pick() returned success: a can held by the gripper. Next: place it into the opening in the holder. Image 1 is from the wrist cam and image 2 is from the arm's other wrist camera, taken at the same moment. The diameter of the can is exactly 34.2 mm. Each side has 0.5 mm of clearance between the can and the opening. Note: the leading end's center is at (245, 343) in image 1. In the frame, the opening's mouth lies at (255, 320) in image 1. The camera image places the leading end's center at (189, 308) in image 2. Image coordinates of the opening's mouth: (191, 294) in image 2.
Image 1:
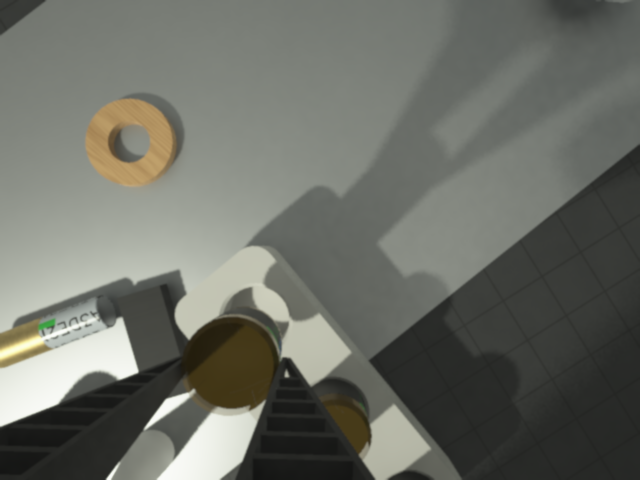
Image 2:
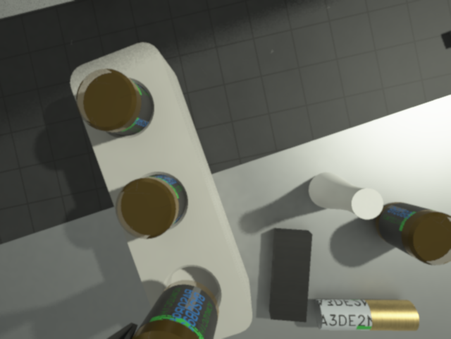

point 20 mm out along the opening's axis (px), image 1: (249, 328)
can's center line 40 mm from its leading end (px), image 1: (232, 362)
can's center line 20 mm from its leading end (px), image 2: (178, 331)
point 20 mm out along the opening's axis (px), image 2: (185, 310)
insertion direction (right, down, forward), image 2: [0.04, -0.03, 1.00]
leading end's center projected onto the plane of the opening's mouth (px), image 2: (196, 286)
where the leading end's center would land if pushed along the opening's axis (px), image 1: (253, 331)

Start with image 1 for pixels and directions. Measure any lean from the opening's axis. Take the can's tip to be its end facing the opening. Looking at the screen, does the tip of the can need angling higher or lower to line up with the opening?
Higher

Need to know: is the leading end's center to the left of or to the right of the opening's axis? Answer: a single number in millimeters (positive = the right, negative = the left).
-1

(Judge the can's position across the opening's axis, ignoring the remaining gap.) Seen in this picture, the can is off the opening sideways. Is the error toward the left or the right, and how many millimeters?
Toward the left, 1 mm

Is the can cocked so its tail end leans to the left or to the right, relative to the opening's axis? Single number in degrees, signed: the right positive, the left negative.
+3.1

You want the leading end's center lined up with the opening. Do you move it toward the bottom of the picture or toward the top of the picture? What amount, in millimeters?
up, 6 mm

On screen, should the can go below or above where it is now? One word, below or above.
above
